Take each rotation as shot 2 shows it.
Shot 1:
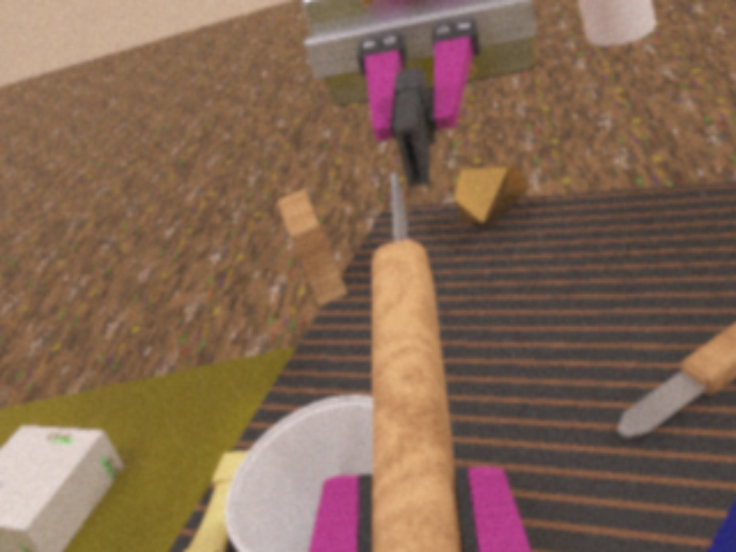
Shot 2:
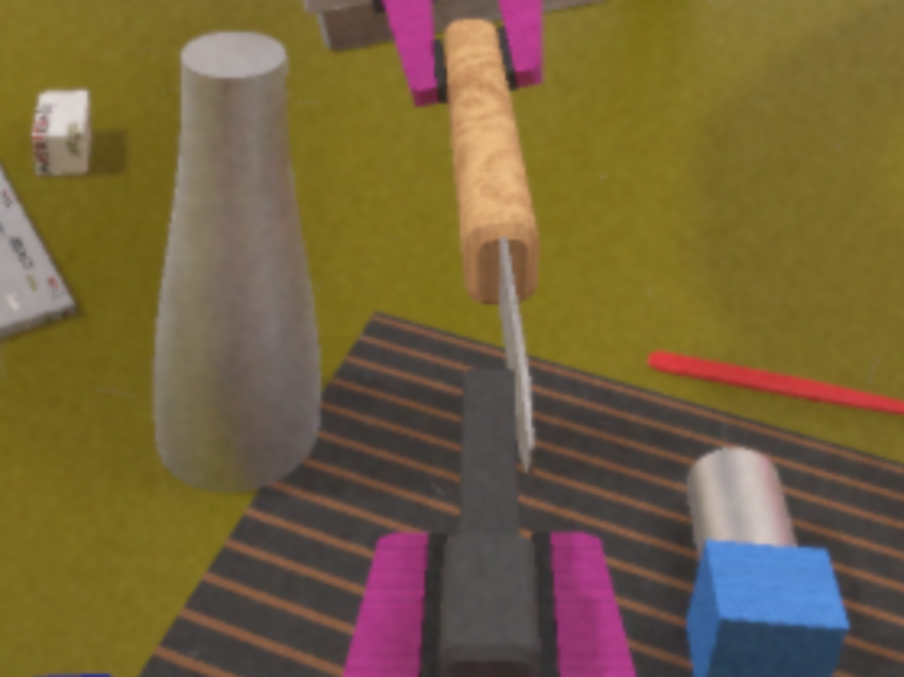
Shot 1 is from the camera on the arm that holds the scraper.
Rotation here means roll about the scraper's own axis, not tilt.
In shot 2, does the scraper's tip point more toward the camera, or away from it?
toward

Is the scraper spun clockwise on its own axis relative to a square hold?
yes
